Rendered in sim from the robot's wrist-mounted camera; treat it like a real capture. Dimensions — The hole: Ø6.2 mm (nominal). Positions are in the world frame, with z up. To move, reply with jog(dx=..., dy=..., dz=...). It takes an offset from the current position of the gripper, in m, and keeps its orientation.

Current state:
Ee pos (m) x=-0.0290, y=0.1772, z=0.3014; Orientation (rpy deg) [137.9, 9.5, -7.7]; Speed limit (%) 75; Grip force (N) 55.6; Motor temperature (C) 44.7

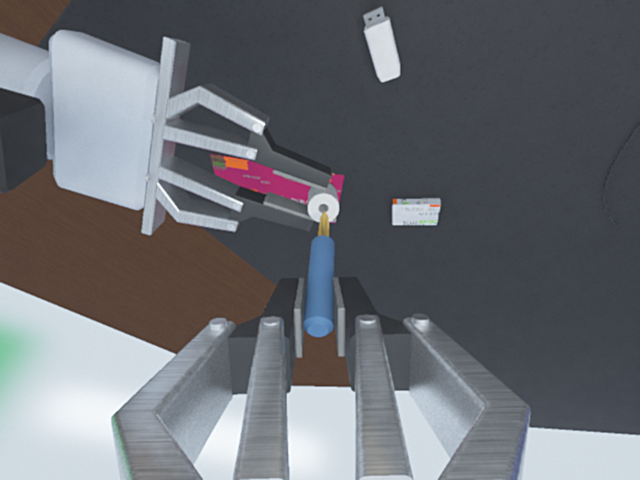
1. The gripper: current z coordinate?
0.3014
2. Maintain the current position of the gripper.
jog(dx=0.0000, dy=0.0000, dz=0.0000)
